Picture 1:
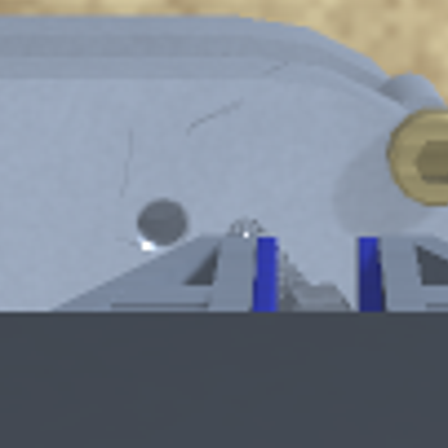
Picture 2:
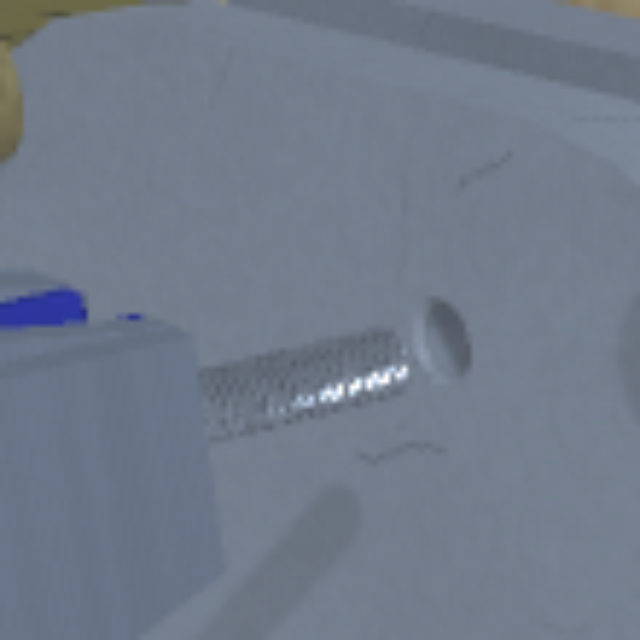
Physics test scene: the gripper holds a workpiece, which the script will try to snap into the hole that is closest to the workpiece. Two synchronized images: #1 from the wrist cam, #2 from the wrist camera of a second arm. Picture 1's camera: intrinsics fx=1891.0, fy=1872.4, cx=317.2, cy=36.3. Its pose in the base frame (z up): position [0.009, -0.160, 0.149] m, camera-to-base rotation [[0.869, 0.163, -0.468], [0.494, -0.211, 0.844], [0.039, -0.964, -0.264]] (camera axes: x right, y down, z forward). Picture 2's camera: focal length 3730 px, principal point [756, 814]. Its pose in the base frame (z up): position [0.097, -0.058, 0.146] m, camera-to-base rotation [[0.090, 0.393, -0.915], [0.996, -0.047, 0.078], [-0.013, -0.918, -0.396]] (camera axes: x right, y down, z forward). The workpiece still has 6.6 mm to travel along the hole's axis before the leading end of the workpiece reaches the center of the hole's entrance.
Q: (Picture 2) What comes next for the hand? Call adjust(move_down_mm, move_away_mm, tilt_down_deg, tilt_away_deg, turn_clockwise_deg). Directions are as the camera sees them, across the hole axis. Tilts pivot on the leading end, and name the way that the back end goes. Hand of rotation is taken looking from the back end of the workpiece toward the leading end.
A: adjust(-0.2, 5.3, 0, 9, 0)
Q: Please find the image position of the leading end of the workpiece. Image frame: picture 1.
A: [243, 238]
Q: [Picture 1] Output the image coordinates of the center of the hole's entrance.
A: [162, 225]
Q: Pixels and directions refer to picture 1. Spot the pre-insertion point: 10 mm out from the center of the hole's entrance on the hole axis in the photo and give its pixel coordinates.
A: [170, 281]
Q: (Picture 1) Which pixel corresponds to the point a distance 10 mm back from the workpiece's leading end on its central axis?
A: [283, 288]
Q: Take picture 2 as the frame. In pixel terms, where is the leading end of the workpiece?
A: [387, 361]
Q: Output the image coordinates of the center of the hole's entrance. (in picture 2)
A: [441, 343]
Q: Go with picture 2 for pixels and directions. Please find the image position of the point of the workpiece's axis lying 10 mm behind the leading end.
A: [208, 406]
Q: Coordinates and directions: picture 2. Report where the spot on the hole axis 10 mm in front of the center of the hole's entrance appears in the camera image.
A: [251, 390]
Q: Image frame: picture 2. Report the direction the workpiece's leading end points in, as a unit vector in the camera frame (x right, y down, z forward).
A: [0.63, -0.26, 0.73]
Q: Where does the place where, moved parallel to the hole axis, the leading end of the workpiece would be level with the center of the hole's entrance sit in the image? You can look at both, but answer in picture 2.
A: [513, 330]
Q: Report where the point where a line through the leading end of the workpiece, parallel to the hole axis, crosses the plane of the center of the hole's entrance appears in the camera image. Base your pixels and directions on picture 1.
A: [235, 203]
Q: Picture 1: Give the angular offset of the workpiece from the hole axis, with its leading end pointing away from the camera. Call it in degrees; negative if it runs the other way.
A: 1
